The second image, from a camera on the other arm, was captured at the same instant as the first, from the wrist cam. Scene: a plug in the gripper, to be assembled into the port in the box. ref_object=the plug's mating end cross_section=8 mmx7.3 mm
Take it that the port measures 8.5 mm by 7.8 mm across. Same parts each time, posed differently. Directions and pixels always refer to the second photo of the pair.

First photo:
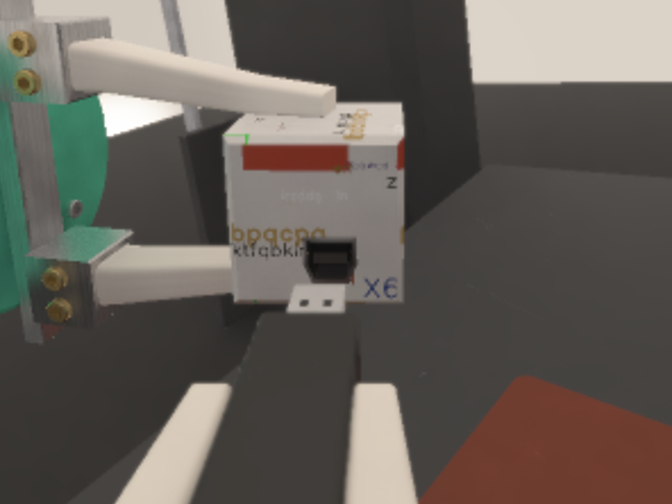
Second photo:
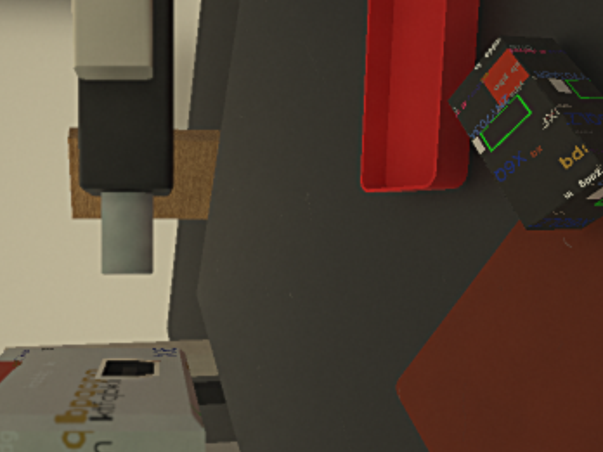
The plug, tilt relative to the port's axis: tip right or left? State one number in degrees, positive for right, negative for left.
0
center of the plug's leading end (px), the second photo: [129, 272]

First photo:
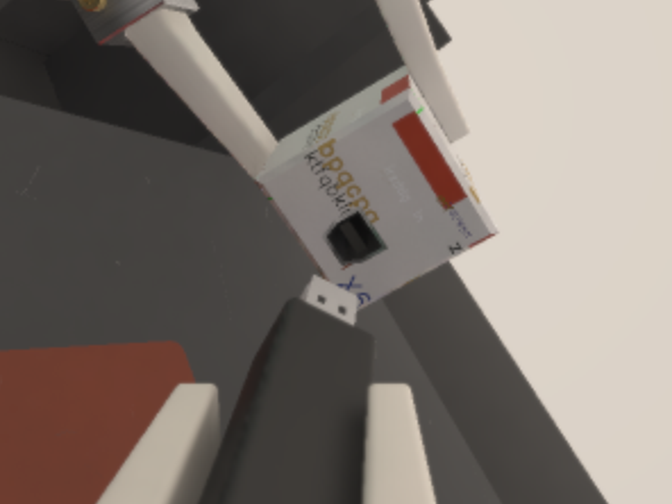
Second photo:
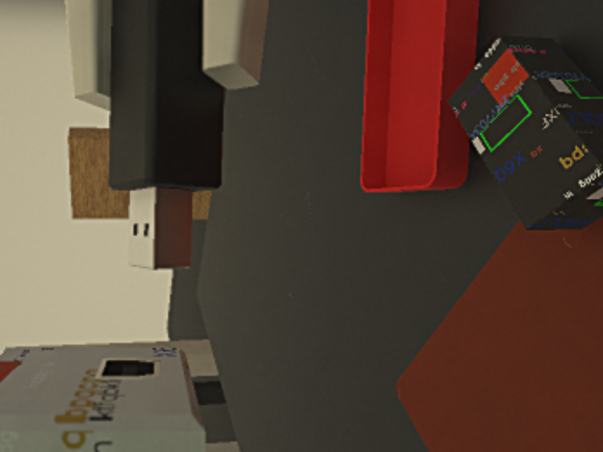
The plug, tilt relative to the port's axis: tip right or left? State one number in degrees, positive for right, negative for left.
-1
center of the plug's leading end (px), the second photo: [160, 267]
